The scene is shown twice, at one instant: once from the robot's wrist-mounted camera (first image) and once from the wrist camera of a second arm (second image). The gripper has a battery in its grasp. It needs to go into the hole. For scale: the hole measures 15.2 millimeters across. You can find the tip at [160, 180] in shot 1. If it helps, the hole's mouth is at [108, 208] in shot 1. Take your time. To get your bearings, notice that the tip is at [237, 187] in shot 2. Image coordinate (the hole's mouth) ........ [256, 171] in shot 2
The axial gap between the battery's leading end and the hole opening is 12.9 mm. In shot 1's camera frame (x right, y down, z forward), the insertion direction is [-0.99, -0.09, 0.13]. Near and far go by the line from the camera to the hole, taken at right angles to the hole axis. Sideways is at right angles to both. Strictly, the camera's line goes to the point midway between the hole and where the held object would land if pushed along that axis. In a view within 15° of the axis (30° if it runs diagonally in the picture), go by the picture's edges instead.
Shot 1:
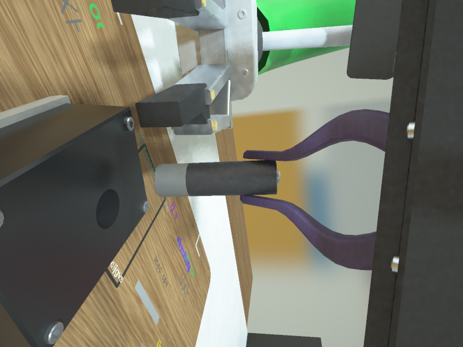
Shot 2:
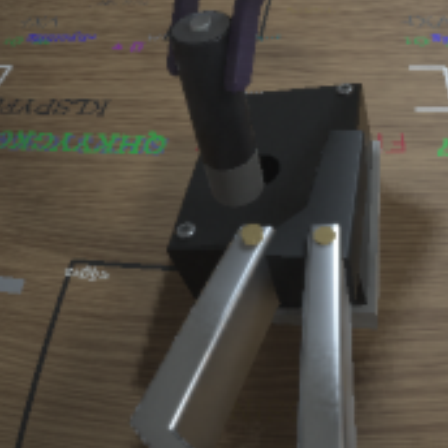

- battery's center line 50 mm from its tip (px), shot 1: [276, 177]
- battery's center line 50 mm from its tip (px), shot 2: [200, 26]
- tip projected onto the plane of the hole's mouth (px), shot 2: [250, 219]

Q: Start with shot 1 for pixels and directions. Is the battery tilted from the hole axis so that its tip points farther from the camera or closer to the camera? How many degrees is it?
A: farther, 2 deg
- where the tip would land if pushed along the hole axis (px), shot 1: [132, 178]
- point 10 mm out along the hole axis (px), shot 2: [247, 146]
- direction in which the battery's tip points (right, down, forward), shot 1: [-0.99, 0.03, 0.15]

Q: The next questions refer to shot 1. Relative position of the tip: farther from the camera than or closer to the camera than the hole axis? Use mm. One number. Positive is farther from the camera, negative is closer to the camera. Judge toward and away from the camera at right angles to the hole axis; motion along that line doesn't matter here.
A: 15.2

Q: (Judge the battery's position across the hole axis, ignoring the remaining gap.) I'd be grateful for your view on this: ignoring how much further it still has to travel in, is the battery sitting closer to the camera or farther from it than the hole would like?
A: farther

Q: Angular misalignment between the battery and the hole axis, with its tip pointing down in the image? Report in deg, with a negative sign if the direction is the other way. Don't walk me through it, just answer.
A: 7

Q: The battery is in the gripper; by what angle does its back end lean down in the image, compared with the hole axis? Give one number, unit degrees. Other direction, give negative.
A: -7
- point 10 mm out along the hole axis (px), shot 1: [133, 211]
